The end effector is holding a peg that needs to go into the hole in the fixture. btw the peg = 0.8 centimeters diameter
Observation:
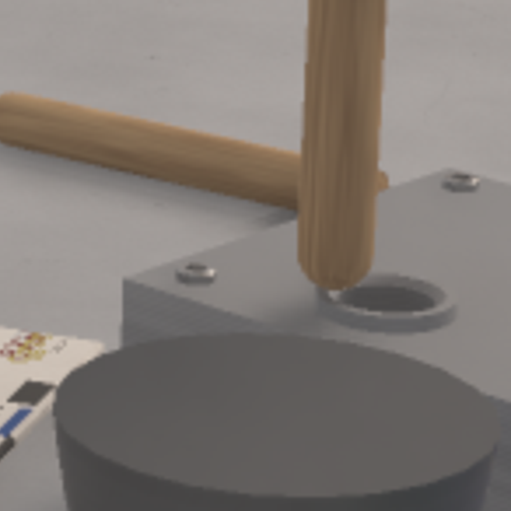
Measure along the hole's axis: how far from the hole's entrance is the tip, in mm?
0.8 mm
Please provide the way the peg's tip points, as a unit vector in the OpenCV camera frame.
[-0.02, 0.98, 0.21]
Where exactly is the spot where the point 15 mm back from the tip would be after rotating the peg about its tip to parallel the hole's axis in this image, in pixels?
(340, 149)
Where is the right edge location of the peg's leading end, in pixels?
(351, 288)
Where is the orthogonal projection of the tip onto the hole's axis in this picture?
(386, 285)
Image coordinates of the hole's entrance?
(386, 293)
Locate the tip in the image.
(333, 287)
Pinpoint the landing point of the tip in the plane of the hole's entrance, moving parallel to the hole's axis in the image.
(333, 295)
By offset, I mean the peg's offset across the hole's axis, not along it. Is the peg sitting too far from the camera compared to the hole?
No
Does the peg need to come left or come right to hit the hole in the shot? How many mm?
Right, 5.5 mm
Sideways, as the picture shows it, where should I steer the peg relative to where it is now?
Further right
